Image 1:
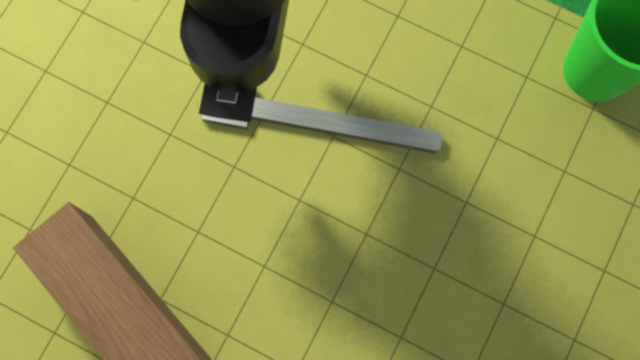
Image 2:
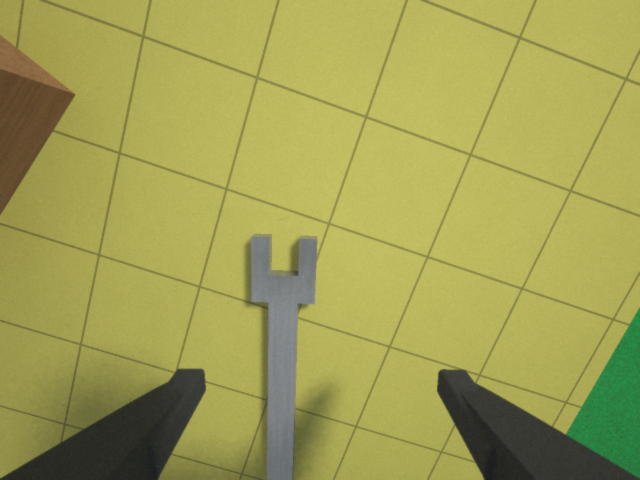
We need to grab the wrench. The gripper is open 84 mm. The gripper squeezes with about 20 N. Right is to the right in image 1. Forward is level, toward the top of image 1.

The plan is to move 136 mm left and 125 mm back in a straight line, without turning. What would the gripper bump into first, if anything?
Nothing
